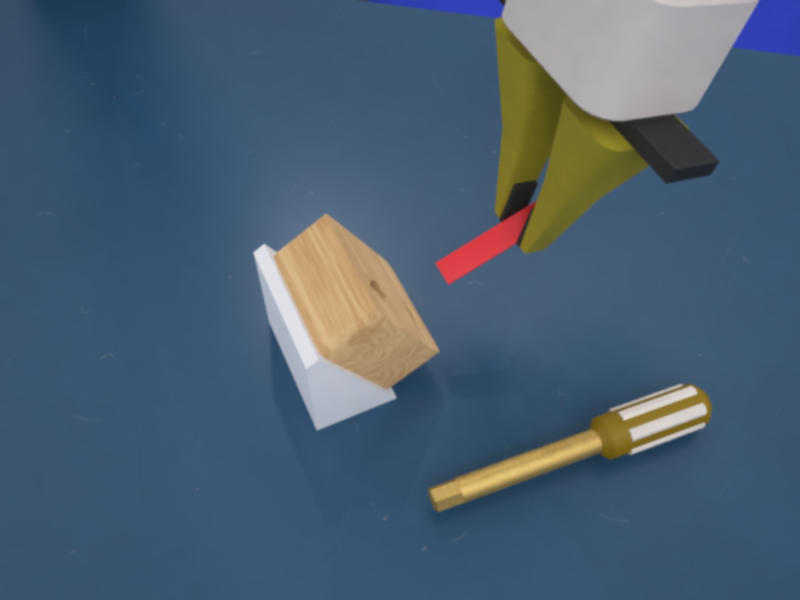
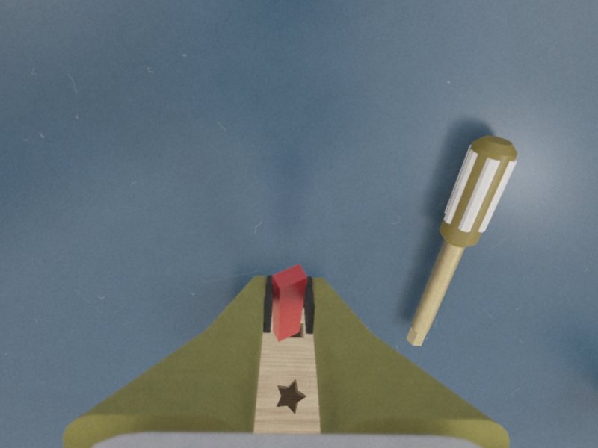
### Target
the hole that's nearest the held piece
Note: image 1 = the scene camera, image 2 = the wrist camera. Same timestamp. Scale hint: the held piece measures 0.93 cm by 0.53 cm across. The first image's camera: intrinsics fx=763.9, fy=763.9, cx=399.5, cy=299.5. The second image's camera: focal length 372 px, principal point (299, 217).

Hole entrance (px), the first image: (410, 312)
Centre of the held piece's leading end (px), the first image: (441, 274)
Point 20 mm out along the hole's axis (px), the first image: (452, 281)
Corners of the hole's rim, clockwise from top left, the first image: (401, 299), (408, 305), (420, 325), (413, 320)
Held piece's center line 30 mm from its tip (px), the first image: (510, 232)
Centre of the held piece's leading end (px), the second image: (286, 331)
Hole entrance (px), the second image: (291, 329)
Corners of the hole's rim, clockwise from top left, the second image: (280, 322), (303, 322), (303, 337), (279, 336)
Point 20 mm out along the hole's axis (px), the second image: (293, 320)
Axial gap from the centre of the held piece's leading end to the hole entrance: 18.8 mm
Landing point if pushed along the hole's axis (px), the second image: (285, 339)
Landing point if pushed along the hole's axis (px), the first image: (402, 303)

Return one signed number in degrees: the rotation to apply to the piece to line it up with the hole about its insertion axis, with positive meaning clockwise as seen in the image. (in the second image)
28

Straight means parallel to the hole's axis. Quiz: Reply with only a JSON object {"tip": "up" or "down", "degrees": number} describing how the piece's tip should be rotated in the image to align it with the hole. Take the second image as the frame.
{"tip": "up", "degrees": 10}

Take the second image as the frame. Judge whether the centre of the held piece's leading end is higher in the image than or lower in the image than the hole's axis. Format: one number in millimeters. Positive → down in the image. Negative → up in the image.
4.3

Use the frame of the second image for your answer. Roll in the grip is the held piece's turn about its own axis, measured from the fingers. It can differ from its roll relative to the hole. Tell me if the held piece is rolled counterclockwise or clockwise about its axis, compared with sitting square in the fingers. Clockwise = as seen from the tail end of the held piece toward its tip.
Counterclockwise

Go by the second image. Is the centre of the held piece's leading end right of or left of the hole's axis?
Left

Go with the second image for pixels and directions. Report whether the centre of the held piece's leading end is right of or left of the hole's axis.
Left
